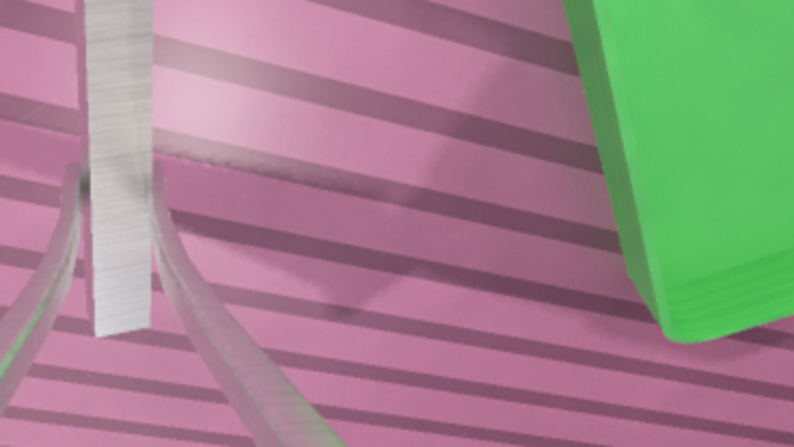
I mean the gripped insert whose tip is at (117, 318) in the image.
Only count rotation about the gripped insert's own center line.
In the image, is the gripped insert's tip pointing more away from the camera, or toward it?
Away
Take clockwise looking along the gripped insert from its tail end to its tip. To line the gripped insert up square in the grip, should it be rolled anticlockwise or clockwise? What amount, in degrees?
Clockwise, 14°
